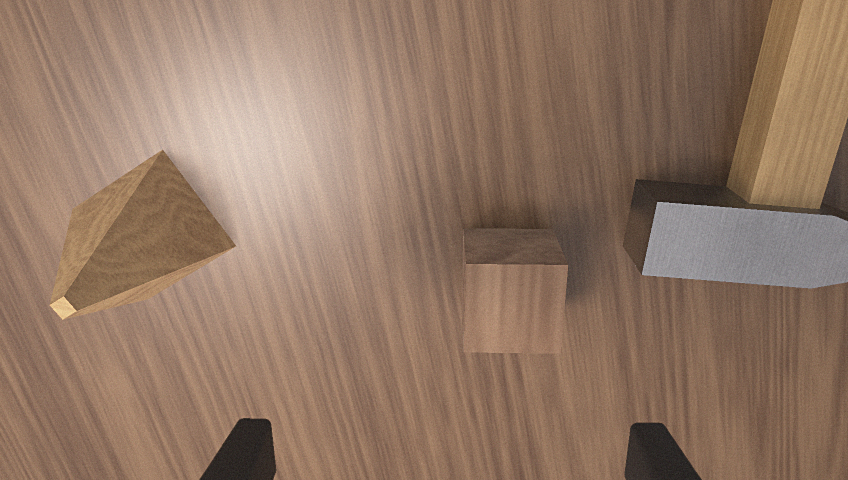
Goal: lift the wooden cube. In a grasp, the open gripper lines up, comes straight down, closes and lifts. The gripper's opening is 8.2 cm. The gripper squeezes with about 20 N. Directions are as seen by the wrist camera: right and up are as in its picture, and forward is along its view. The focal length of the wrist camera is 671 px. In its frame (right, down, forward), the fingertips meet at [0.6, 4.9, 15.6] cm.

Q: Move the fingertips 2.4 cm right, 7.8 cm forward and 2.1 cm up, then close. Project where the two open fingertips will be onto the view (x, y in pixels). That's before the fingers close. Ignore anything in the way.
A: [391, 317] and [627, 319]

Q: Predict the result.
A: It's held firmly, and lifts cleanly.
